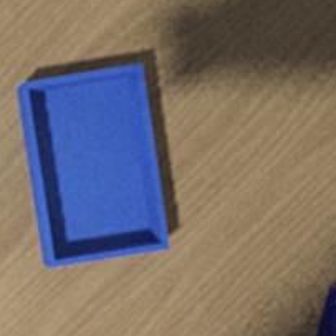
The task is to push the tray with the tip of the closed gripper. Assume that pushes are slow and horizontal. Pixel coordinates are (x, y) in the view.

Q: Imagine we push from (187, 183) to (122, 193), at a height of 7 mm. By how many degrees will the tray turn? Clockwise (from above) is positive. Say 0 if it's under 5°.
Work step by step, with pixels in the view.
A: In the view, it goes mostly left.
The center of mass is at (89, 167).
The push's line passes below the center of mass.
Pushing left, below the center of mass, turns it clockwise.
Answer: 19
